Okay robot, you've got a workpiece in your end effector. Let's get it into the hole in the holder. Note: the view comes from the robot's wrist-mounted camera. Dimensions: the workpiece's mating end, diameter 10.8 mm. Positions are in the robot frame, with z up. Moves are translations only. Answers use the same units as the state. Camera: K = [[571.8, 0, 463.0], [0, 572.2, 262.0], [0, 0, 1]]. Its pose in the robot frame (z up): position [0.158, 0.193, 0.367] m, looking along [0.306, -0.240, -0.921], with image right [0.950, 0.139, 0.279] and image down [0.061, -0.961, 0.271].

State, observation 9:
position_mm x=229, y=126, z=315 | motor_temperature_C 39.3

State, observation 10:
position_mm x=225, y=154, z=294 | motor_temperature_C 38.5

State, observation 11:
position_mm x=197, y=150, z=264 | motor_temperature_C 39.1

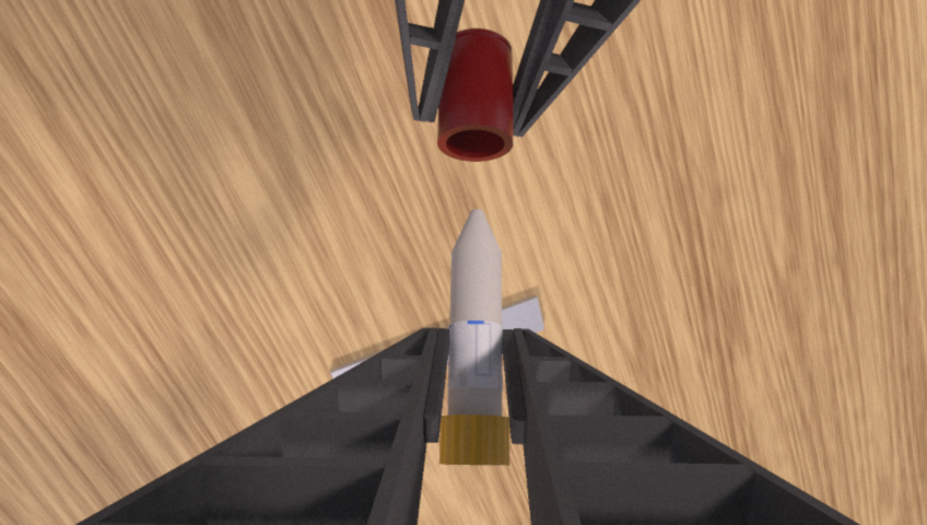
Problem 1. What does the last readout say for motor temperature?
39.1 C
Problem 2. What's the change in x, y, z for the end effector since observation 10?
x=-28, y=-4, z=-30
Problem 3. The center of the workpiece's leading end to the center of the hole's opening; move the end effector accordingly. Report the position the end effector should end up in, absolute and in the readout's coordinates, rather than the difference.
x=200, y=164, z=248
